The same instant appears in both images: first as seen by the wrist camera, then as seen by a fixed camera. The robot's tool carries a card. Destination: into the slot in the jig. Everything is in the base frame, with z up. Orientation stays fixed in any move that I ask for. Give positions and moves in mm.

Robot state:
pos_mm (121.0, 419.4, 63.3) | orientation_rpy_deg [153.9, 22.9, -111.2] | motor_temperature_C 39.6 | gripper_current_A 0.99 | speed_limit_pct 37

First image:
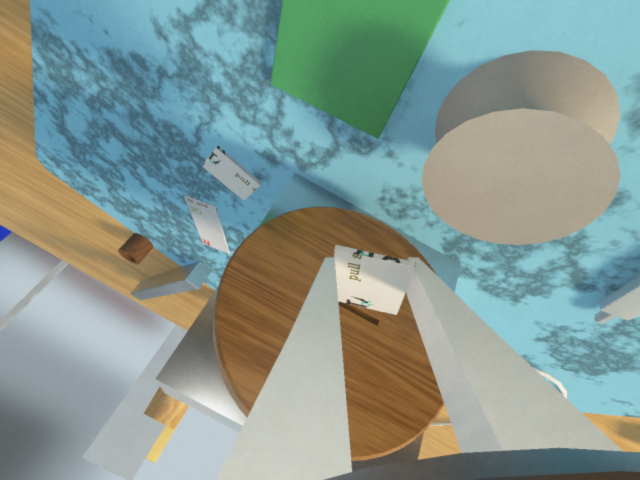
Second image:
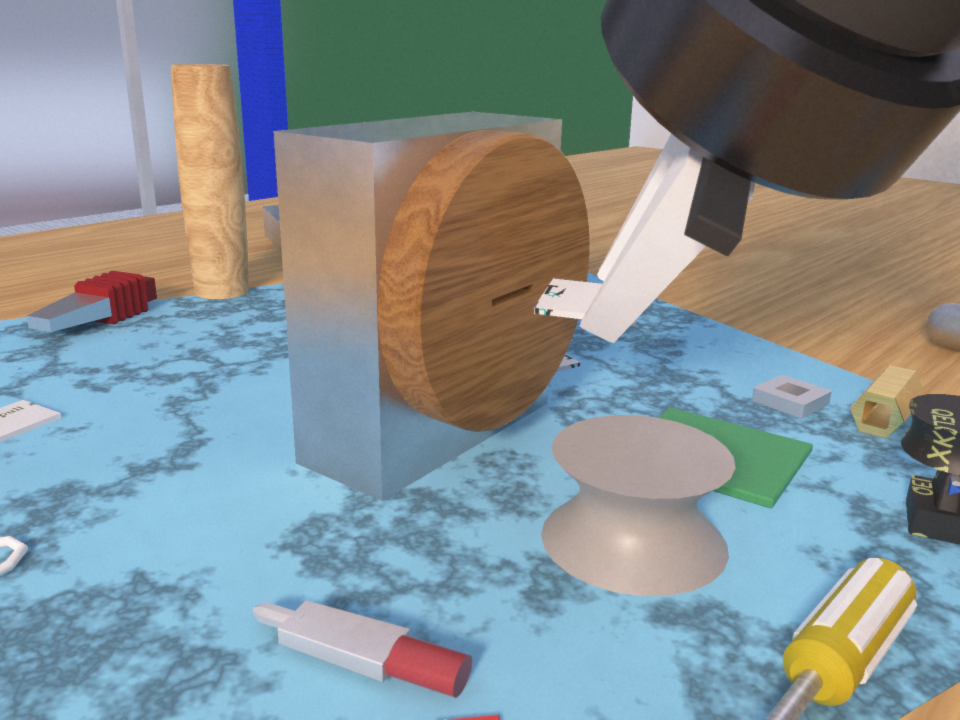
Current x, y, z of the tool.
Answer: (121.0, 419.4, 63.3)
